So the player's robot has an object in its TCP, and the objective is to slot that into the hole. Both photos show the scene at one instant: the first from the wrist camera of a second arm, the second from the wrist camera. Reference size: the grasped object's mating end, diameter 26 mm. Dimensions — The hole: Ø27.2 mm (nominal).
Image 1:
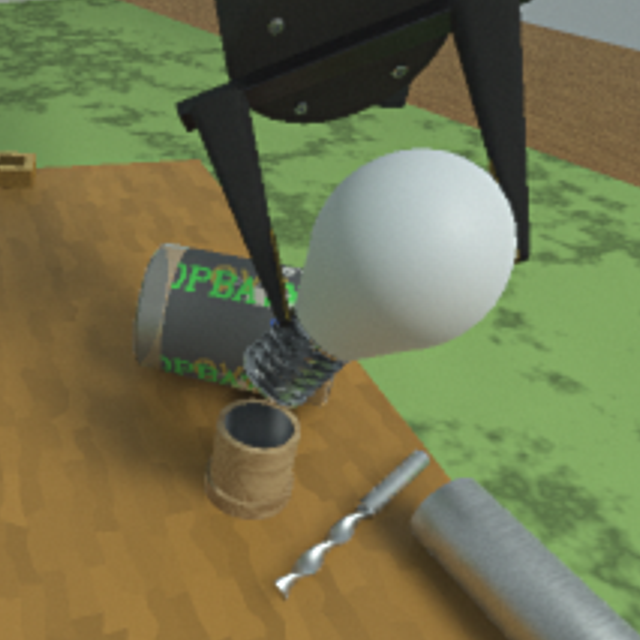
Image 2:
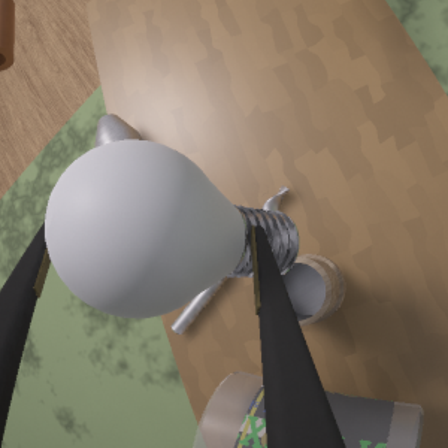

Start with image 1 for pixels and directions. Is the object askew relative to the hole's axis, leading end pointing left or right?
left
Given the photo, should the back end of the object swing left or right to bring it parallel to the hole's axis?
left
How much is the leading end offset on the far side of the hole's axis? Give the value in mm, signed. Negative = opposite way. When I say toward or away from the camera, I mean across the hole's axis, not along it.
-20.0
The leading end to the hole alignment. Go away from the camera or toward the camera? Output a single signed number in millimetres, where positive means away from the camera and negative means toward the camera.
+20.0
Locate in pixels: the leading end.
[271, 379]
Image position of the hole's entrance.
[259, 424]
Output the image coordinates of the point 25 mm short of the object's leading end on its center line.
[324, 330]
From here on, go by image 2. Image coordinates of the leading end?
[276, 244]
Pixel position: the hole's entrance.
[296, 291]
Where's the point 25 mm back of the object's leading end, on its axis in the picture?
[223, 240]
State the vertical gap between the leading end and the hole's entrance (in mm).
36.9
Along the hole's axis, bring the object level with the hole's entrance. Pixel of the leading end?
[298, 248]
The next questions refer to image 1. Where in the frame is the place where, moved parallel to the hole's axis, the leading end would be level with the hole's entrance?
[255, 459]
